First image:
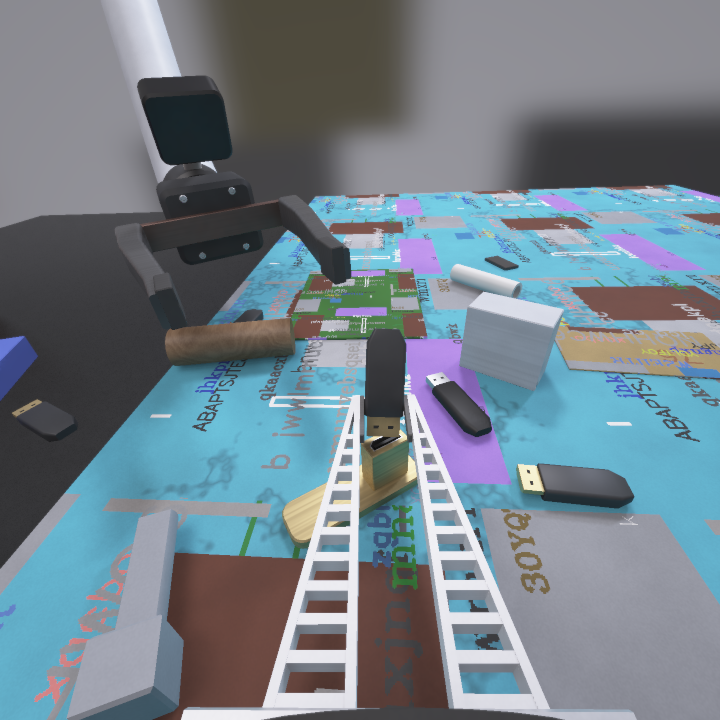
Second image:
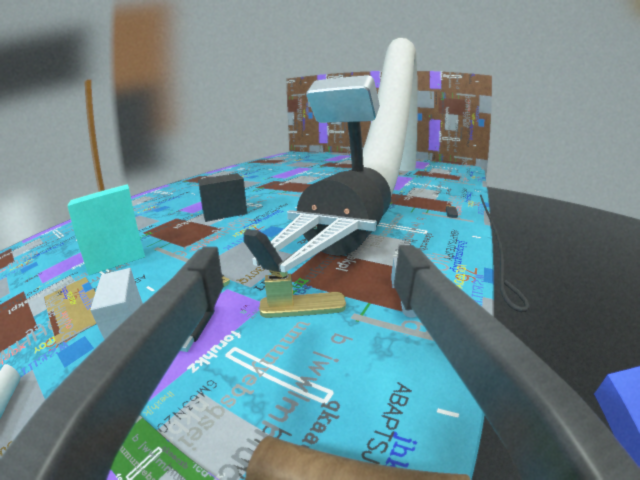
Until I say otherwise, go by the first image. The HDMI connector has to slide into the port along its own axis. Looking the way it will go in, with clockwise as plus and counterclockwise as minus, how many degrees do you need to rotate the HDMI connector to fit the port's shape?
-32°
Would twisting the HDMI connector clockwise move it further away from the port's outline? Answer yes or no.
Yes
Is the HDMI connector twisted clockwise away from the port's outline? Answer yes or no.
Yes
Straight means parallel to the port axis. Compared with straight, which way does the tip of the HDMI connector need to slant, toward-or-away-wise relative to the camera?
Away from the camera
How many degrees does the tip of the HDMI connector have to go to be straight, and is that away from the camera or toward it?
28°, away from the camera
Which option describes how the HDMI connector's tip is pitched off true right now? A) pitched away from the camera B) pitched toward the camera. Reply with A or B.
B
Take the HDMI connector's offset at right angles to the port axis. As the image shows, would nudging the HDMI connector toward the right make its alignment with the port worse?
No
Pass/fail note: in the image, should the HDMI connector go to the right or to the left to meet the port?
To the right
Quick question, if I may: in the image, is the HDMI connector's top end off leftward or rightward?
It is off 2° rightward.
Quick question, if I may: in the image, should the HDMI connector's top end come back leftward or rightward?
It should come back 2° leftward.
